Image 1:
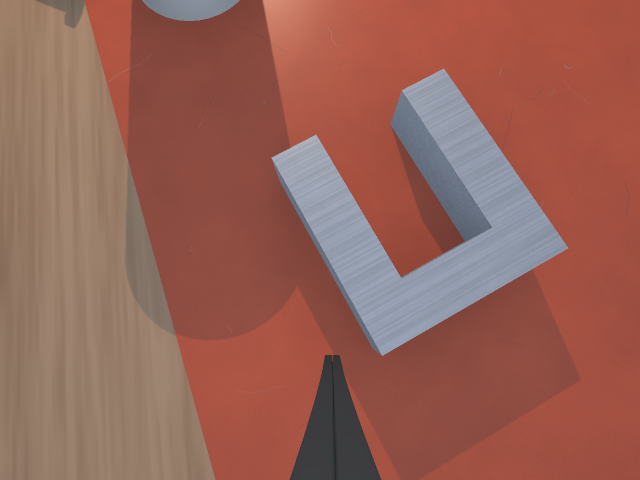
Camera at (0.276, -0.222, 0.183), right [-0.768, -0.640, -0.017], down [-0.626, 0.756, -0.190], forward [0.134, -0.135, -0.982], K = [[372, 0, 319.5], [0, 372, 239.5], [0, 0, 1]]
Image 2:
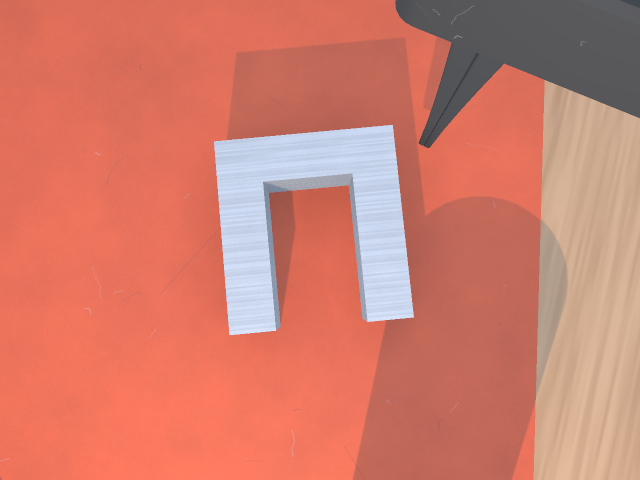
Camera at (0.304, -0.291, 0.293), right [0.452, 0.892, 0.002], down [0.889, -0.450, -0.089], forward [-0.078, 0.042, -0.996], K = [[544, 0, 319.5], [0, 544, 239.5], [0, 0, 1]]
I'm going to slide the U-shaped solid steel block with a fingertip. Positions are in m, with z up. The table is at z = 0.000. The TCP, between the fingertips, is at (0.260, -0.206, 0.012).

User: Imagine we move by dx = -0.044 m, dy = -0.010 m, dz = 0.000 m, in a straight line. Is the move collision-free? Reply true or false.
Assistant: true
